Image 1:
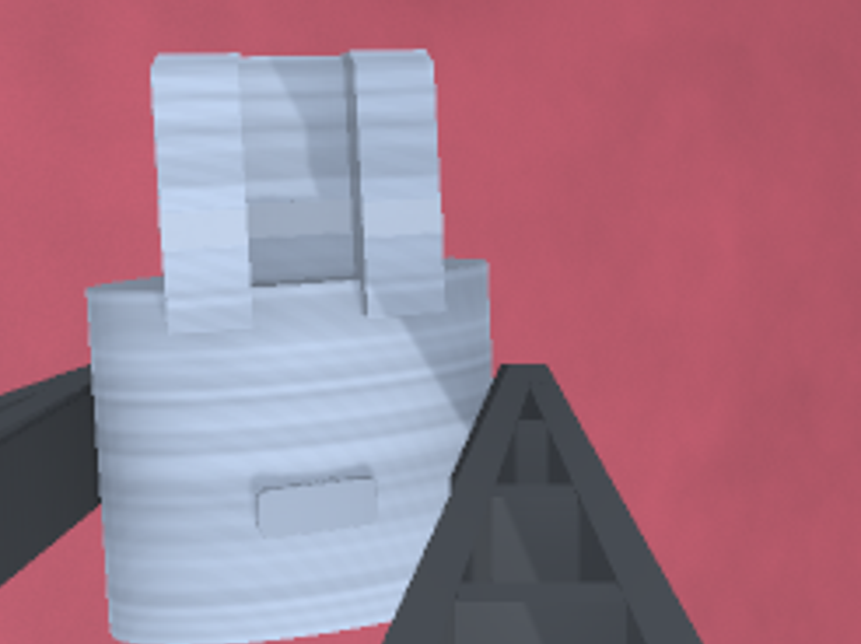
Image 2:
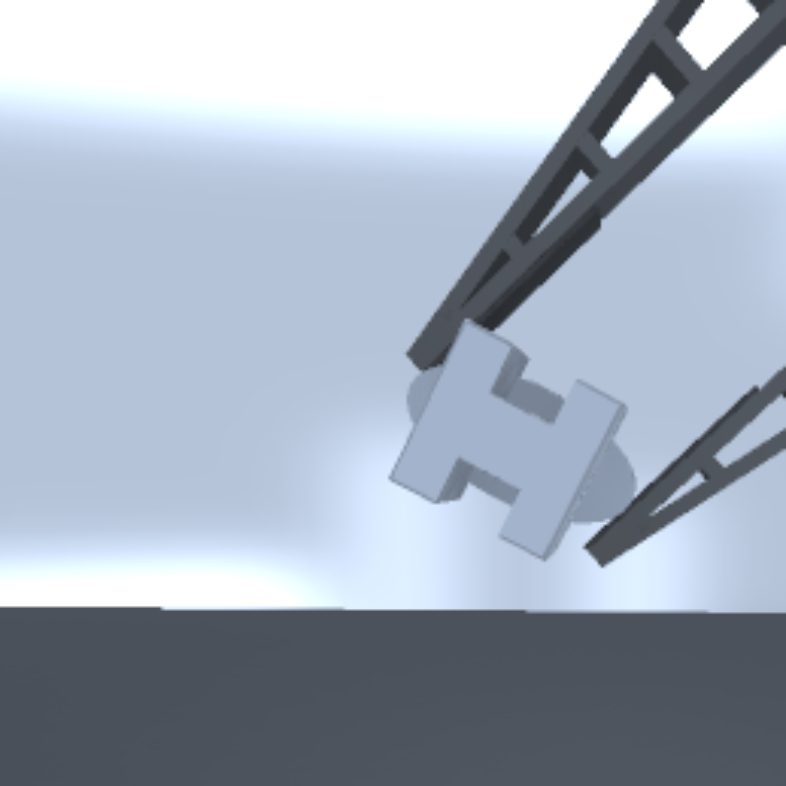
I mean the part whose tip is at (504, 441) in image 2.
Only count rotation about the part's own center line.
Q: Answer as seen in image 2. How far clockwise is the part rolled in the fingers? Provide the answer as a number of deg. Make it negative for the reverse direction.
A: -19.5
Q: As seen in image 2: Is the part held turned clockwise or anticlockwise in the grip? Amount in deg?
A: anticlockwise, 19.5°
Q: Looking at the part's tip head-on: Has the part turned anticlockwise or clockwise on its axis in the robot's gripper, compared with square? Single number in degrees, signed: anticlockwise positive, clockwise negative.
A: 19.5
